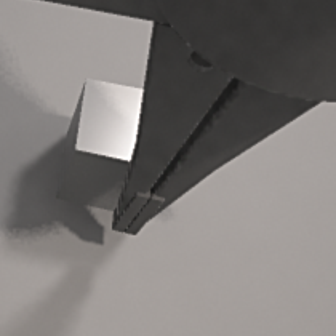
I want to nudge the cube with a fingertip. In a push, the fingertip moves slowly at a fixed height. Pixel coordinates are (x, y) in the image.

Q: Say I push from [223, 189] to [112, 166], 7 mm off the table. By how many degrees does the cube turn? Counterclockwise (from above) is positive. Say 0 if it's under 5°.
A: 0
